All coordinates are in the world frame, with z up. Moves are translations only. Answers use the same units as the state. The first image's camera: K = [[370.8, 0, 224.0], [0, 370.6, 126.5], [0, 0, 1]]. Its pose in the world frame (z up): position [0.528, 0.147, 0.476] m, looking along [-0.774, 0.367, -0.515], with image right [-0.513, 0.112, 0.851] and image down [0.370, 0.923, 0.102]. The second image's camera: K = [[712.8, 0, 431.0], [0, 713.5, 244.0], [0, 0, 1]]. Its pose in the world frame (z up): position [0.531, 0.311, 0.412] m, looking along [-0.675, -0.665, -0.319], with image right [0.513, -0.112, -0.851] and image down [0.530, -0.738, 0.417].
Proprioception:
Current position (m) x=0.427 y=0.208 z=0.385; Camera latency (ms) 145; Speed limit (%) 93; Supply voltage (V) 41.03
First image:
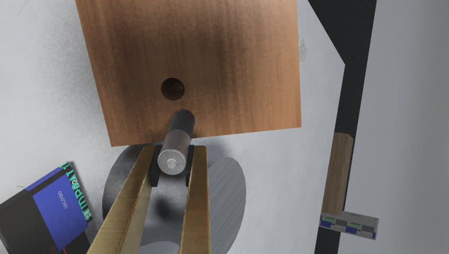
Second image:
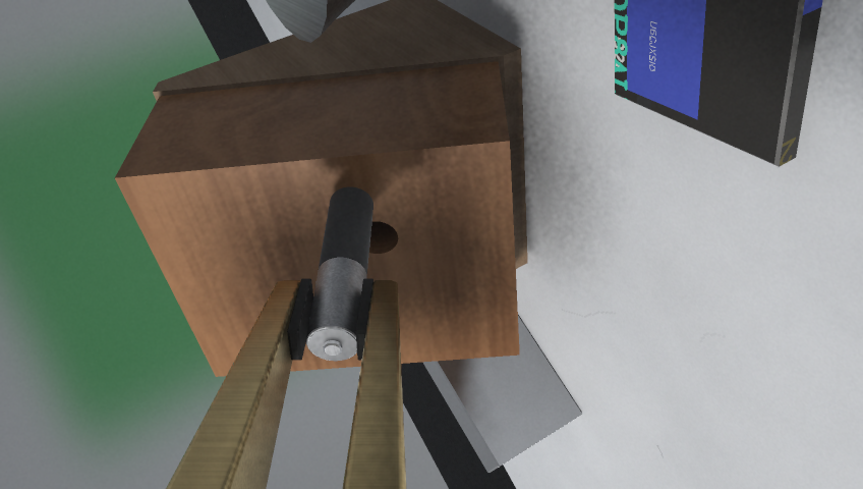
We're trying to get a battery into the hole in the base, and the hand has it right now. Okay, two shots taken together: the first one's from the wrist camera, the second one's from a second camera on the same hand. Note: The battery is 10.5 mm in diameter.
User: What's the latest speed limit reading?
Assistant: 93%
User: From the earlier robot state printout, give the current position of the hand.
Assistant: x=0.427 y=0.208 z=0.385
